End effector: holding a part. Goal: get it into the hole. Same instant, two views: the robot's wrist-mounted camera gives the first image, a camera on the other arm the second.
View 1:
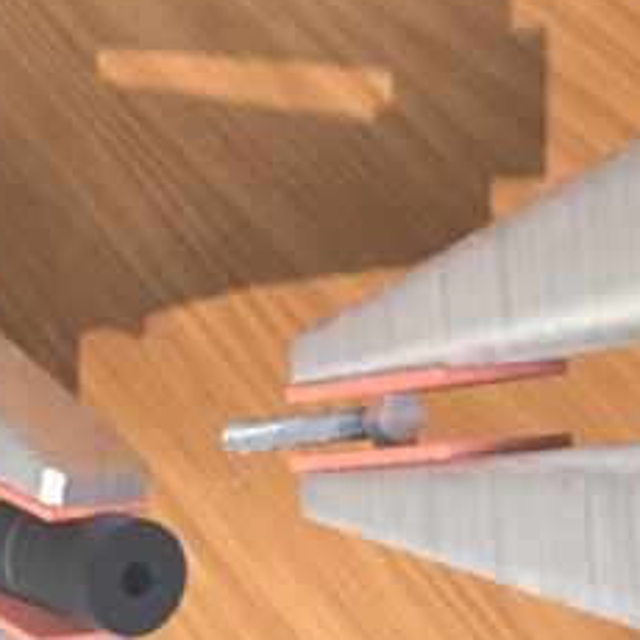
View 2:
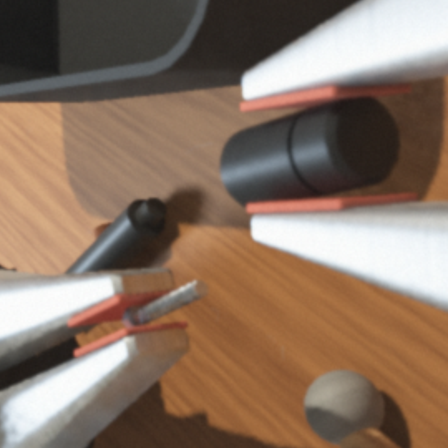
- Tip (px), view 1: (234, 437)
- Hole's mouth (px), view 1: (137, 579)
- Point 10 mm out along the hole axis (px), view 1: (194, 597)
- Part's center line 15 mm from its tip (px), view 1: (341, 425)
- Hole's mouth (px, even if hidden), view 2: (254, 169)
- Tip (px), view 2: (201, 288)
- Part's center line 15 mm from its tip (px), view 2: (155, 310)
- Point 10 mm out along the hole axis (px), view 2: (215, 179)
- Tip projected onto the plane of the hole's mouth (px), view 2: (265, 280)
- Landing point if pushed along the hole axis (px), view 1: (134, 418)
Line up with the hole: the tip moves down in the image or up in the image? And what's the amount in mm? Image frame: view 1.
16 mm down
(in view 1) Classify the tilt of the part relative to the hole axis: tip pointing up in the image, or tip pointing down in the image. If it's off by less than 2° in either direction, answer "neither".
Down
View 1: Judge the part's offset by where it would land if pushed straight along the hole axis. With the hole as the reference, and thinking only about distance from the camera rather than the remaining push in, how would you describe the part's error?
Closer to the camera than the target
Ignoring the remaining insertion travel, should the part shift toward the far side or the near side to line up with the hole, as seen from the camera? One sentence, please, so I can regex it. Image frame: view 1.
It should shift toward the far side.
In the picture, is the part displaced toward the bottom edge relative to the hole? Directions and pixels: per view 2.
Yes
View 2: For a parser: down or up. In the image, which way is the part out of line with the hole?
down
